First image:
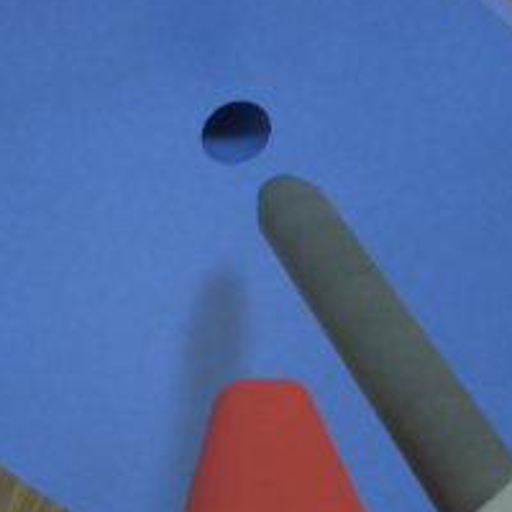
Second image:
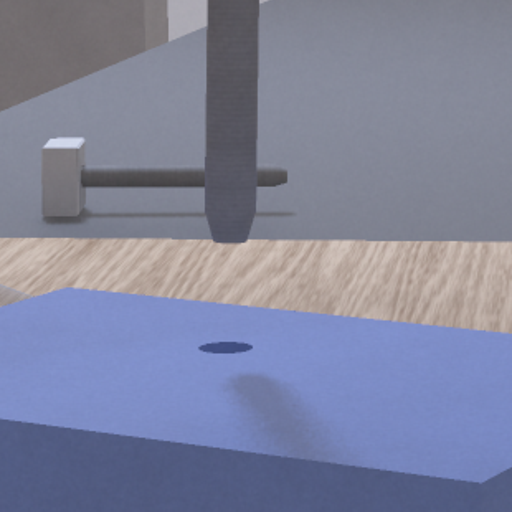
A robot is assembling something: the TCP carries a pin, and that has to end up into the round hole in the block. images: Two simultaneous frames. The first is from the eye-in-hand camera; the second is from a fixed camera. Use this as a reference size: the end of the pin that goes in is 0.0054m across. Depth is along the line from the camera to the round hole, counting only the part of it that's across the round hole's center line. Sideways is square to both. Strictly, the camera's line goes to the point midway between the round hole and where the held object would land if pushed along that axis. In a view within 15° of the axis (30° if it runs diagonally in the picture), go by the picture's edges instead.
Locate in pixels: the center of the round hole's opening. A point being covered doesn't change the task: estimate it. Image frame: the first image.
(236, 133)
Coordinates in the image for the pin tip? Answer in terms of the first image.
(280, 194)
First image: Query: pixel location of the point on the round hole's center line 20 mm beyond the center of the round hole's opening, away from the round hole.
(304, 254)
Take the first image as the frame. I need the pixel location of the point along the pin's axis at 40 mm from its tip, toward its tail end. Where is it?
(480, 492)
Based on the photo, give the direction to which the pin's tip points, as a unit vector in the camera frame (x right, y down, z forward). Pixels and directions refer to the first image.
[-0.09, -0.52, 0.85]
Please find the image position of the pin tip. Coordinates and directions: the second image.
(230, 241)
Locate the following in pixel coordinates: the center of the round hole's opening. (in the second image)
(225, 347)
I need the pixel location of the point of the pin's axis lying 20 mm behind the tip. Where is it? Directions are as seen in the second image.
(232, 51)
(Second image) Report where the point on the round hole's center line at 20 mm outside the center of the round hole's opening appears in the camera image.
(224, 159)
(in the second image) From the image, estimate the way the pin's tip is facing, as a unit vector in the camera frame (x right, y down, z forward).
[-0.02, 1.00, 0.03]
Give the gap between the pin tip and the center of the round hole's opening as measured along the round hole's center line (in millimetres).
11.2 mm
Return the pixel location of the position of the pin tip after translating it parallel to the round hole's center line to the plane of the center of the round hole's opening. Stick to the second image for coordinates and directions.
(230, 346)
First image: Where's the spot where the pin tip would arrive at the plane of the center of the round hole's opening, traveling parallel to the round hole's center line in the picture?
(243, 130)
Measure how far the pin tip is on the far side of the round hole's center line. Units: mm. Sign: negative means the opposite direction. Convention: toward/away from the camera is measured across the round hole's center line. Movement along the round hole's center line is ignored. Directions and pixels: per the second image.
0.3
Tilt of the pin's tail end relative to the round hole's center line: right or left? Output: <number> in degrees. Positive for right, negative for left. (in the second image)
1
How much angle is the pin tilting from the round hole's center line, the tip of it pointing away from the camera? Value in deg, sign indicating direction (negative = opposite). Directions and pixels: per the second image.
-2
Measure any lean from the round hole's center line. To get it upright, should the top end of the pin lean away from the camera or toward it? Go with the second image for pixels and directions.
toward
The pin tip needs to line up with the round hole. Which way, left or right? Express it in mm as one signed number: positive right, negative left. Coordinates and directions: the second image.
-0.5
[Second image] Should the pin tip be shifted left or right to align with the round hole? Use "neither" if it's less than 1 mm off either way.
neither
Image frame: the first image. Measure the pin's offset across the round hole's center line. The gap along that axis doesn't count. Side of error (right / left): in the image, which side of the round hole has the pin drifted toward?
Right
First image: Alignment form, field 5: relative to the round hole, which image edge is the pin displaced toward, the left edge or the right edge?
Right edge
